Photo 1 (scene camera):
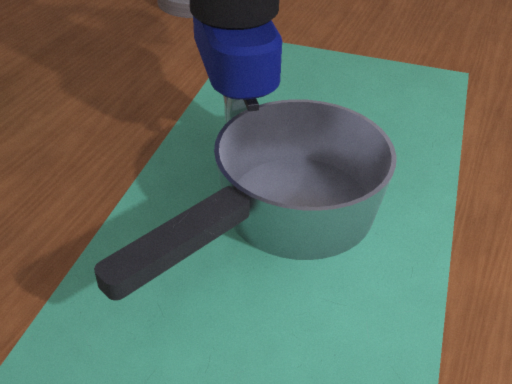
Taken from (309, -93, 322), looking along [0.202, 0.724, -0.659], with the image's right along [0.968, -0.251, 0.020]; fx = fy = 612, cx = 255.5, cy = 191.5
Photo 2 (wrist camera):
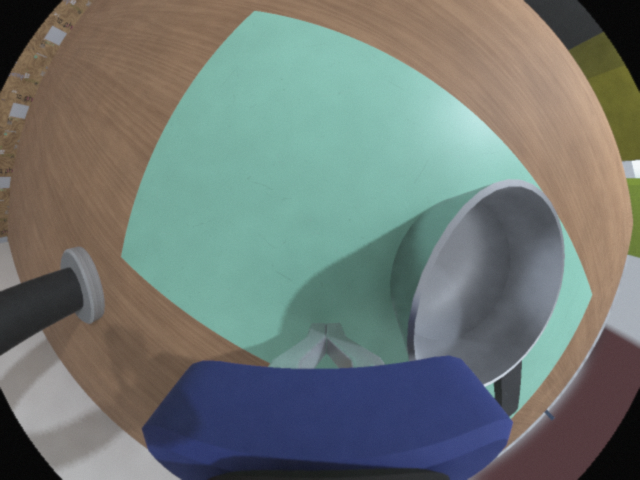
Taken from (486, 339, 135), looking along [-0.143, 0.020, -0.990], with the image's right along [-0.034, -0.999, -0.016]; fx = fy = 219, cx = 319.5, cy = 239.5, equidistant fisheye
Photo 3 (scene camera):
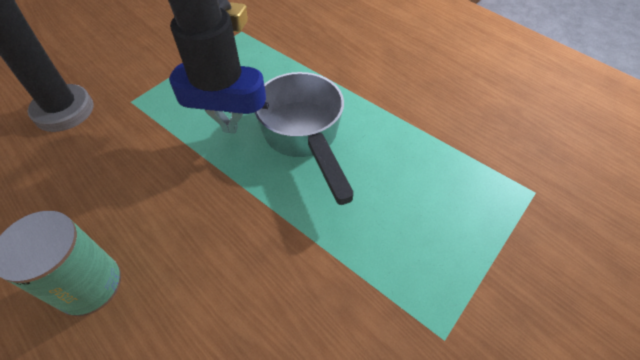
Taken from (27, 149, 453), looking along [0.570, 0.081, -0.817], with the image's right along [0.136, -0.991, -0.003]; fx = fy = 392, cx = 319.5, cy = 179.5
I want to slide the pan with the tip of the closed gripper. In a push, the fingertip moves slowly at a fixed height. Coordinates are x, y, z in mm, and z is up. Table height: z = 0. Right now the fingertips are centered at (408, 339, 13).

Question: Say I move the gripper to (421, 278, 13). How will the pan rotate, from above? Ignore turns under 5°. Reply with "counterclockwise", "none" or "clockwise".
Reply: none
